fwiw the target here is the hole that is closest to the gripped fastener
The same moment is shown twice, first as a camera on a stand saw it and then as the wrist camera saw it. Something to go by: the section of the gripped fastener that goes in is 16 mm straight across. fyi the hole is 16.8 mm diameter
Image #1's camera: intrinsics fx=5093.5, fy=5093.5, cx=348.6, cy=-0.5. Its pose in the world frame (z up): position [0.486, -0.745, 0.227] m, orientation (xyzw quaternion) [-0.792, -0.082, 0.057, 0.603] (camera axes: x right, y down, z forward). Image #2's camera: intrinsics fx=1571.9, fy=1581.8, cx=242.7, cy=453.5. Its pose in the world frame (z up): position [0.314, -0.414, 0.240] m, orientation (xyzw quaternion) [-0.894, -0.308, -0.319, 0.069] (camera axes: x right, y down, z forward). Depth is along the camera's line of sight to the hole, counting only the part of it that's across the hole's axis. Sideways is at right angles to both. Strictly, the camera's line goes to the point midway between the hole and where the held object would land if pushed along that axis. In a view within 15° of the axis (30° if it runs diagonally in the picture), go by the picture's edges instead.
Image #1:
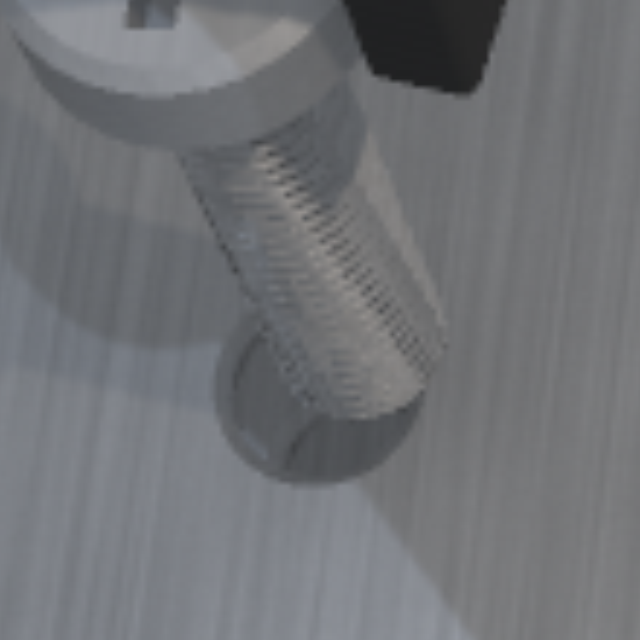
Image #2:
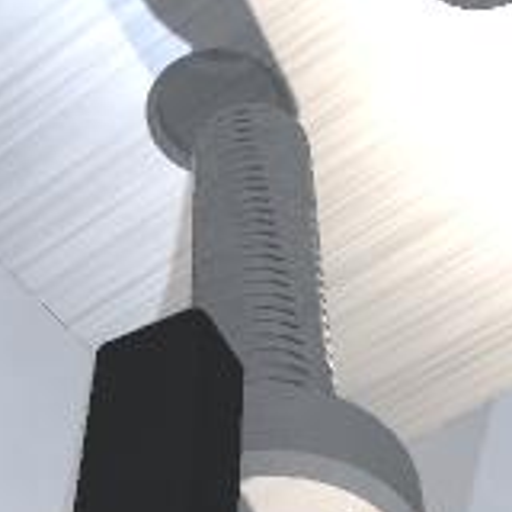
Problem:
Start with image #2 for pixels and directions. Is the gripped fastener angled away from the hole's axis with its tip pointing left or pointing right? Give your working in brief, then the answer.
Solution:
Tip at (252, 153)
50 mm back along its center line: (260, 372)
If it were straight, that would be at (242, 399)
The difference has a component of 15.7 px right
At about 9.16 px/mm, that's 15.7 / 9.16 = 1.7 mm
Its rear end leans asin(1.7 / 50) = 2° that way, so its tip points left
So: left
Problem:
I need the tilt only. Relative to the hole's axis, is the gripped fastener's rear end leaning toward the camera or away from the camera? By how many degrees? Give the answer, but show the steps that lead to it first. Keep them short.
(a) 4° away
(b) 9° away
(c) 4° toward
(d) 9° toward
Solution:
If it were straight, the gripped fastener would be seen about 32° from end-on
It's seen about 28° from end-on
Its rear end leans 32 - 28 = 4° toward the camera, so its tip points away from the camera
So: c
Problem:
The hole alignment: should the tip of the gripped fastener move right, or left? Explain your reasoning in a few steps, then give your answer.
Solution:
Tip at (252, 153), hole at (218, 115)
Gap along the axis ≈ 5.7 mm
Pushed straight in, it lands at (253, 130)
Its miss has a component of 35.7 px right
Scale that way ≈ 7.38 px/mm
Offset = 35.7 / 7.38 = 4.8 mm
So: left
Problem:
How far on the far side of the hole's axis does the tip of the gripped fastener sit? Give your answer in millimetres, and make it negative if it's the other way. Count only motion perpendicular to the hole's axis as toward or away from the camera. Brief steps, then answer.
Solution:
Image #2: tip at (252, 153), hole at (218, 115)
Image #1: tip at (362, 344), hole at (318, 384)
Let g be the gap along the axis, d the offset away from image #2's camera, and s the offset to the right in image #2
s ≈ 4.8 mm
In image #2 it looks 4.6 mm out along the axis: 0.51 g + 0.86 d - 0.02 s = 4.6
In image #1 it looks 1.5 mm out along the axis: 0.35 g - 0.89 d + 0.27 s = 1.5
Solving: g = 5.8 mm, d = 2.0 mm
So: 2.0
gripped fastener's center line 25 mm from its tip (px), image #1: (312, 229)
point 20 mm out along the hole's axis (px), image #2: (212, 198)
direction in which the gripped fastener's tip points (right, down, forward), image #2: [-0.01, -0.62, 0.78]
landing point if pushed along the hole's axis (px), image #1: (371, 364)
